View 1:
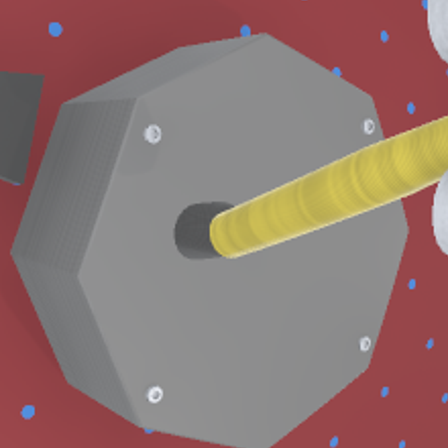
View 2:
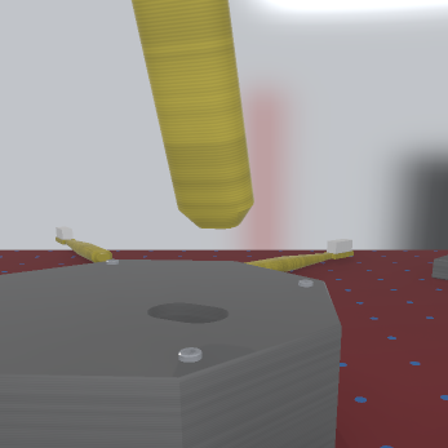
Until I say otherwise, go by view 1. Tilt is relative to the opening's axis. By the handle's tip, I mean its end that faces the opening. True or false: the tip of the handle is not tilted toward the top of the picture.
True
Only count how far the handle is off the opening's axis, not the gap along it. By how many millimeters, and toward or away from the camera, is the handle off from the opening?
9.8 mm toward the camera.
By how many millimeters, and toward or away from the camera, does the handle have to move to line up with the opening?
9.8 mm away from the camera.
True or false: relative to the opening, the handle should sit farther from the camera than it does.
True
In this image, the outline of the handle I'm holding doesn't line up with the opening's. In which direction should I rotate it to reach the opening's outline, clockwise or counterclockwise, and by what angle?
Clockwise, 8°.
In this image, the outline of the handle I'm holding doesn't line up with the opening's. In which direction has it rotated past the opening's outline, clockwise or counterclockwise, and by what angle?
Counterclockwise, 8°.
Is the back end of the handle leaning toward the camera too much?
Yes
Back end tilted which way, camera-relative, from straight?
Toward the camera.
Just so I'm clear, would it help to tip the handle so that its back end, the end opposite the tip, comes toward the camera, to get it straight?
No
